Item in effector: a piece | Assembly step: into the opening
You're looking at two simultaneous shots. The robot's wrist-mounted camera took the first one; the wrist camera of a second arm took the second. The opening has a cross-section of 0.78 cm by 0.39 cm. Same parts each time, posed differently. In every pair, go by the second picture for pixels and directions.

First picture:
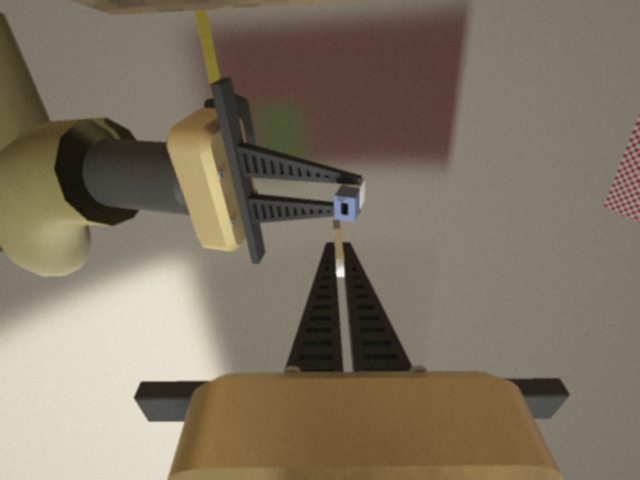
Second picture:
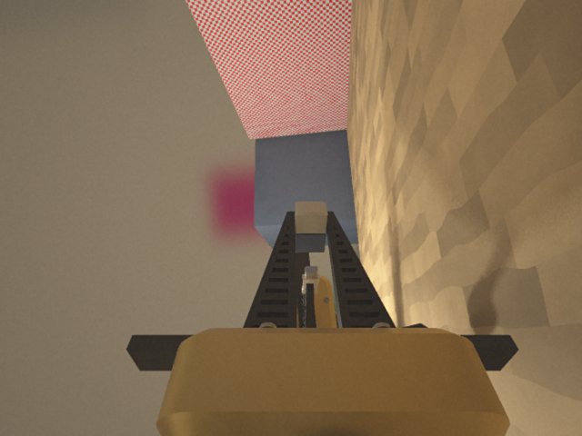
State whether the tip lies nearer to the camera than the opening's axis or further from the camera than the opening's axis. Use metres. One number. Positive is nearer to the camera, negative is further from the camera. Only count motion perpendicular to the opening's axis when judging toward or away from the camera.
-0.0012
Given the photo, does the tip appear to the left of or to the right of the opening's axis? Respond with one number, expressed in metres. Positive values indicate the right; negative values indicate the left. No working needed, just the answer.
0.0019
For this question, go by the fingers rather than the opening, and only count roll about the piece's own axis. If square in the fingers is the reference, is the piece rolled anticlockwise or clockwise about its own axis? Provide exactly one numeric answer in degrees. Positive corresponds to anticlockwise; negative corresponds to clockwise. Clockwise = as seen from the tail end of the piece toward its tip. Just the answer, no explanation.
2
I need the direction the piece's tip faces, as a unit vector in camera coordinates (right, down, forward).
[-0.02, -0.59, -0.81]

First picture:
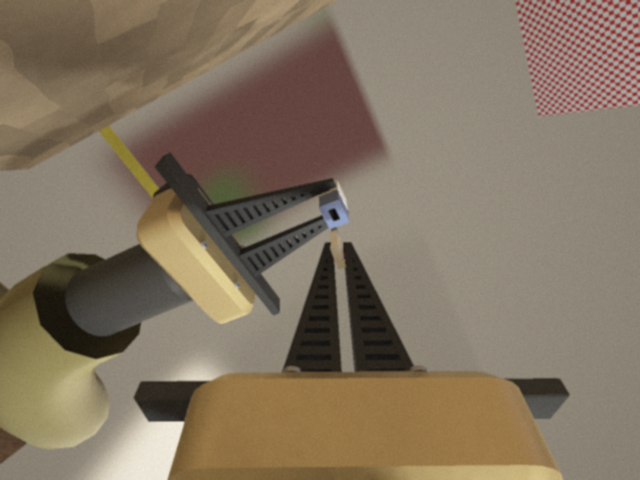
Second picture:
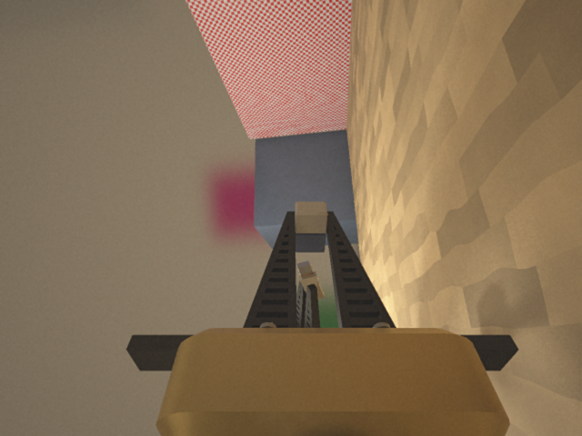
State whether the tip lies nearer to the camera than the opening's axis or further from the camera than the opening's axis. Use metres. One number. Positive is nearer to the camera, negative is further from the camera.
0.0011
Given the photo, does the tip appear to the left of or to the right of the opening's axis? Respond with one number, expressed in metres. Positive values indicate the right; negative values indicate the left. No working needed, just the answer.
-0.0031
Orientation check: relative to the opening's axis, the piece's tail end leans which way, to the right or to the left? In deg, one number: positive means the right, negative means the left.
16
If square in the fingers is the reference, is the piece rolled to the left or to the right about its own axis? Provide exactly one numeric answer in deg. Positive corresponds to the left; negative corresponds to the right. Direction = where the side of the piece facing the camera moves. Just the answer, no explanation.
20
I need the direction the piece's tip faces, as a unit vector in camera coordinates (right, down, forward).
[-0.28, -0.73, -0.62]

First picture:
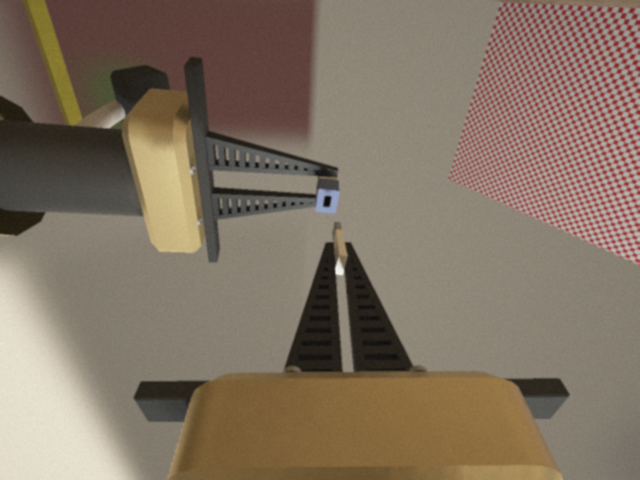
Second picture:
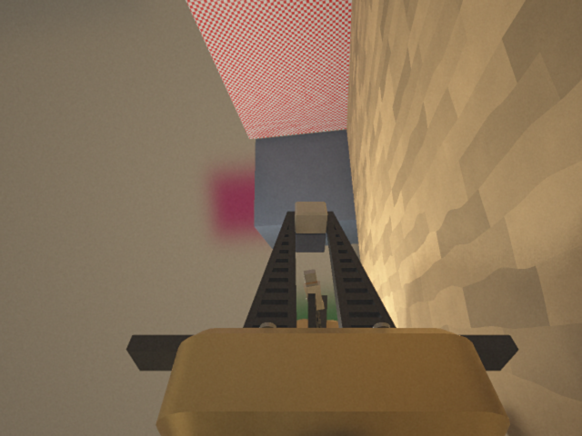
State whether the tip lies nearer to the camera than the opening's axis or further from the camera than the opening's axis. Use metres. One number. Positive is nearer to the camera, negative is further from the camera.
-0.0045
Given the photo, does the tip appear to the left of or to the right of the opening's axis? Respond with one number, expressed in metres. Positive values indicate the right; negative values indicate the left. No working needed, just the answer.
0.0007
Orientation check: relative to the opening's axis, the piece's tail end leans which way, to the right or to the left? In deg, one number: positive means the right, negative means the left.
10
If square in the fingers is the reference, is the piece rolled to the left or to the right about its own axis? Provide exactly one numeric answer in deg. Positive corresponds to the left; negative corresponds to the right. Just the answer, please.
-10
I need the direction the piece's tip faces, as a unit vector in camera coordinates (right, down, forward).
[-0.17, -0.82, -0.55]
